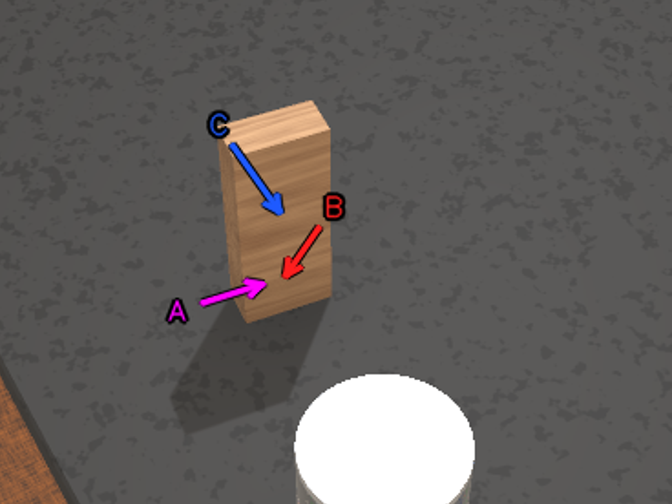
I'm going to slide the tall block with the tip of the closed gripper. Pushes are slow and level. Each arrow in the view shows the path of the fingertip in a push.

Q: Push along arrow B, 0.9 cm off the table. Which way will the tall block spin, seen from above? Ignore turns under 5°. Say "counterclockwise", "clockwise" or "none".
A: clockwise
